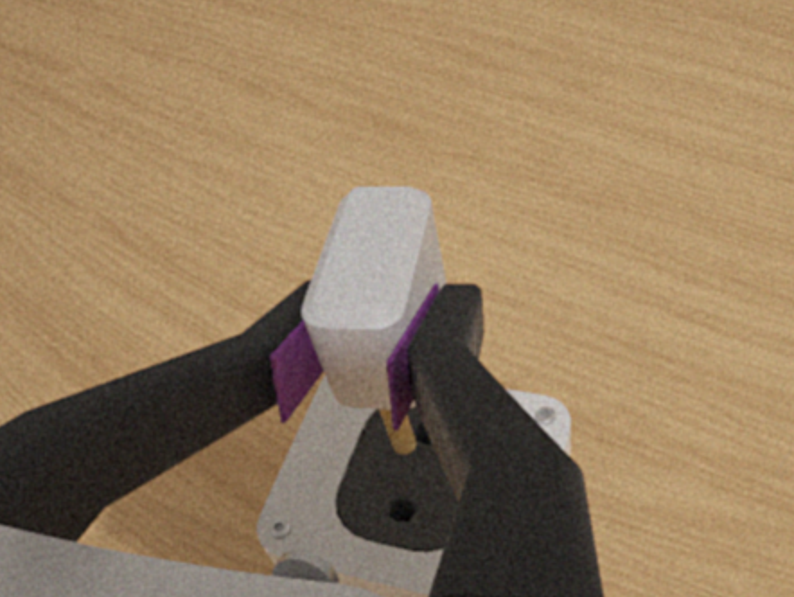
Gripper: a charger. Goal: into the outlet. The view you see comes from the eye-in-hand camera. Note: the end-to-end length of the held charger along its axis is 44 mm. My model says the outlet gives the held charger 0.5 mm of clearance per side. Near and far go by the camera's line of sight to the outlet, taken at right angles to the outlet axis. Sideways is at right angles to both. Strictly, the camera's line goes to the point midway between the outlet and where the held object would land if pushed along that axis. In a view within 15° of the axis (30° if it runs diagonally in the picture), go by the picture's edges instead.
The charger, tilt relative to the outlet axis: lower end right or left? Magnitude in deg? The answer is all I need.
2° right
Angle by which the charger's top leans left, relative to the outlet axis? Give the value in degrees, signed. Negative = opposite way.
+2
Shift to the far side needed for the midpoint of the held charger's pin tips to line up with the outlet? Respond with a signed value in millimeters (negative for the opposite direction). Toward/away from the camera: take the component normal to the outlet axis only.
-5
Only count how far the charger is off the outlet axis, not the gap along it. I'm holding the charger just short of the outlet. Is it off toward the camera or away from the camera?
It's off away from the camera.
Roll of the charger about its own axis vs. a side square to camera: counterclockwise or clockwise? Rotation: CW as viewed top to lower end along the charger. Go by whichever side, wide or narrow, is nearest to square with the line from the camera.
Clockwise
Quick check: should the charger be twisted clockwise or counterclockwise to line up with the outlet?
clockwise
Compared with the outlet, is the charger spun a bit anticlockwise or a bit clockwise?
anticlockwise
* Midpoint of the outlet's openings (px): (415, 470)
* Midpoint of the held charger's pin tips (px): (412, 405)
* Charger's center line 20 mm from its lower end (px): (392, 338)
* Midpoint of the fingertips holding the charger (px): (391, 310)
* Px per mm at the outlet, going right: 4.8
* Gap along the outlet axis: 15 mm
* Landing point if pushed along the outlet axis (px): (423, 448)
